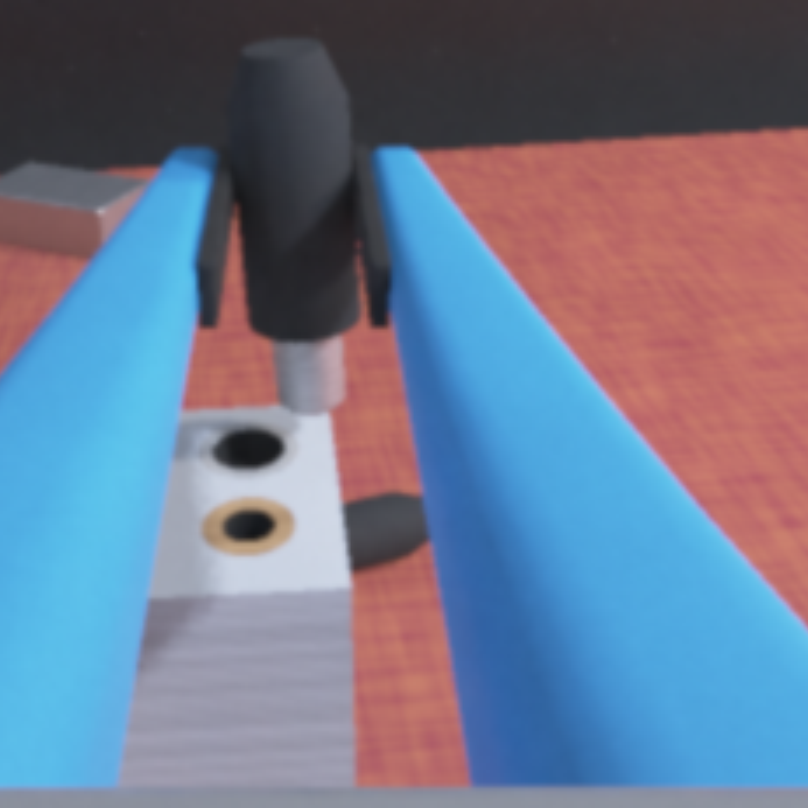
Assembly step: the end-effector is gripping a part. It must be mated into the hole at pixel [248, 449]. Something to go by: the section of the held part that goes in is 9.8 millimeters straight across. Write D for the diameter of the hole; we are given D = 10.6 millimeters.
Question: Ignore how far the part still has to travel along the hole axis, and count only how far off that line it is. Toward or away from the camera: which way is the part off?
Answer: Away from the camera

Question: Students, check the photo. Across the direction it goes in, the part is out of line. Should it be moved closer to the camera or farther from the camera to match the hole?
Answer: Closer

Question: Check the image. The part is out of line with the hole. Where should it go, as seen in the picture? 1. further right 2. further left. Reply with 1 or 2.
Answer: 2

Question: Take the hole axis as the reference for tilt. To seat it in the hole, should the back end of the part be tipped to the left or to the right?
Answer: right

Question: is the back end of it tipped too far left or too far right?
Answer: left
